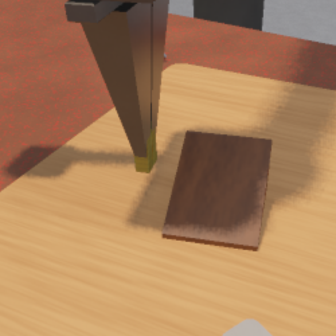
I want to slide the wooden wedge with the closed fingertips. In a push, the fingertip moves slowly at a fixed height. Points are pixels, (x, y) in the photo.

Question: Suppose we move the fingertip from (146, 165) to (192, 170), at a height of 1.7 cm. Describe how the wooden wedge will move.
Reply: It slides along with almost no turn.
